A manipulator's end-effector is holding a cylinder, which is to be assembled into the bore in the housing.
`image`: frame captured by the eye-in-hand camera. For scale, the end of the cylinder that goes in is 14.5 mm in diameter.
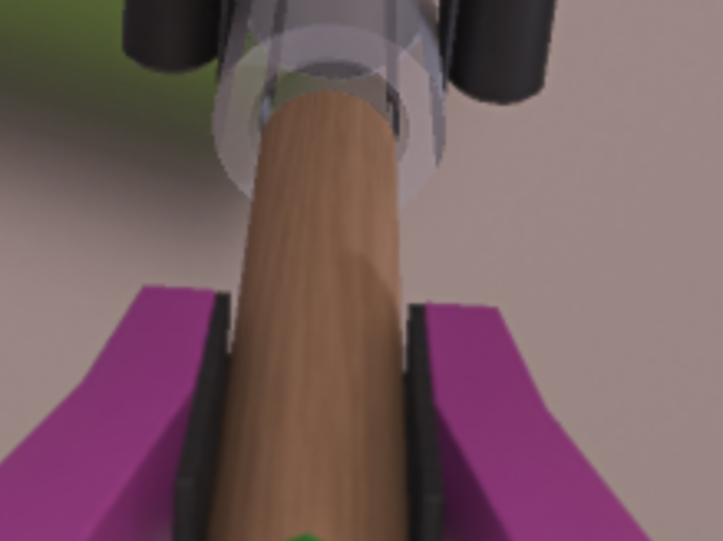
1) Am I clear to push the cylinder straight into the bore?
Yes. It's lined up and straight, so push it straight in.
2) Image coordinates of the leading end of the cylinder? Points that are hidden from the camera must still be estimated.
(327, 151)
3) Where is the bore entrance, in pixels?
(329, 129)
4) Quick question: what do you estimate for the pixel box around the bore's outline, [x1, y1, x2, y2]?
[259, 66, 399, 189]
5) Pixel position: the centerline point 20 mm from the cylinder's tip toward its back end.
(321, 268)
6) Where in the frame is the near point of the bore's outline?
(332, 66)
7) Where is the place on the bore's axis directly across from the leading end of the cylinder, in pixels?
(327, 151)
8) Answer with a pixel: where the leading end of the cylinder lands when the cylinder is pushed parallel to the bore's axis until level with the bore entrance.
(329, 129)
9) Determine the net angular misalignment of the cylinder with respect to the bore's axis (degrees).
0.0
